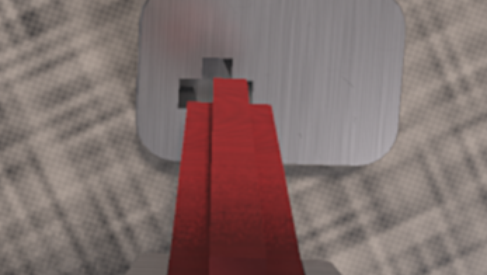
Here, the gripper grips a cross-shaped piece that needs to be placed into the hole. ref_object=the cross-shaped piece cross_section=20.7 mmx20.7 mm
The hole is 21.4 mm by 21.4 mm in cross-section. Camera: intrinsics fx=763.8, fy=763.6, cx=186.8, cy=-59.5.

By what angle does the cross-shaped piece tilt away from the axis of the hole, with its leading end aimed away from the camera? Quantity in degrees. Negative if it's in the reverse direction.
-1

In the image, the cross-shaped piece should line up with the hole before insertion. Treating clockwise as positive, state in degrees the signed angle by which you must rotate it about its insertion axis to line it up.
+2°

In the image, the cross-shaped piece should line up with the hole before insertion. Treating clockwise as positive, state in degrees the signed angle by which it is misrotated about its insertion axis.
-2°

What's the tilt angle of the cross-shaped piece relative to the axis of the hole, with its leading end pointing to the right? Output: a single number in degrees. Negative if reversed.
7

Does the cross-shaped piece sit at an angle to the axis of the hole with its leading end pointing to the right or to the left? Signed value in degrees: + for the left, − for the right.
-7

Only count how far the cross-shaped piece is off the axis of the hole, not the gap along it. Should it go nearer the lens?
No

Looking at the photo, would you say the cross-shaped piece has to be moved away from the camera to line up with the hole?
Yes

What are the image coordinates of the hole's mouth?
(215, 94)

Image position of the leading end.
(229, 118)

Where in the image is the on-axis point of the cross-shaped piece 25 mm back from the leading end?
(230, 161)

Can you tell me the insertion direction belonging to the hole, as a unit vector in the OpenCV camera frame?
[-0.06, -0.08, 0.99]

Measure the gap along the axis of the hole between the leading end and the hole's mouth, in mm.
29.1

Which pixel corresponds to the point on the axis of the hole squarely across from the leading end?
(227, 127)

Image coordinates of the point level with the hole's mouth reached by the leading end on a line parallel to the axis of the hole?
(216, 86)

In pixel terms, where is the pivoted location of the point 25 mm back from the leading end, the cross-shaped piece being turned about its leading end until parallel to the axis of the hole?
(242, 155)
